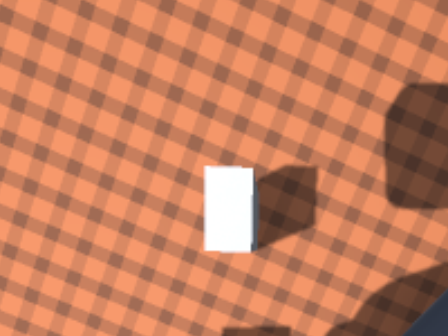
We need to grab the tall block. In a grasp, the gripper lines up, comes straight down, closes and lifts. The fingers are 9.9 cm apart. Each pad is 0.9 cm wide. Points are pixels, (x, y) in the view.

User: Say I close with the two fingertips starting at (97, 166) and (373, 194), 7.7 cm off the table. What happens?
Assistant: It's held firmly, and lifts cleanly.
